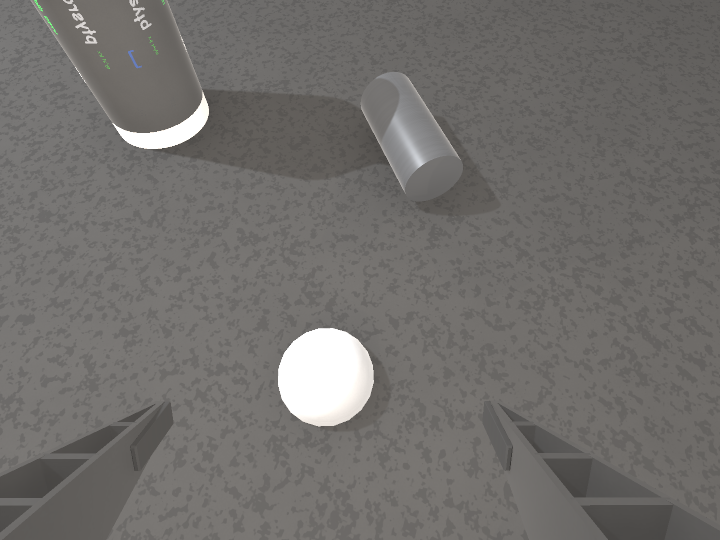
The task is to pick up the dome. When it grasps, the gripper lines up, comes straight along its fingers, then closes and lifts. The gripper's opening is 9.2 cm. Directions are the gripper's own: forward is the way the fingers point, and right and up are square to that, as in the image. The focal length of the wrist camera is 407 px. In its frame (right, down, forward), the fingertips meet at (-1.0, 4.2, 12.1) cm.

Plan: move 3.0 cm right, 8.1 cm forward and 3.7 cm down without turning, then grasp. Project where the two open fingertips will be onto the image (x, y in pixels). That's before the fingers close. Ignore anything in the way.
(310, 378) and (489, 378)

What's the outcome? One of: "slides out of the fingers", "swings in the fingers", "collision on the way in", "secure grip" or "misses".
collision on the way in

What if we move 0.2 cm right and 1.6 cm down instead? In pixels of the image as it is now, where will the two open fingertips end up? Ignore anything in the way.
(186, 457) and (485, 456)
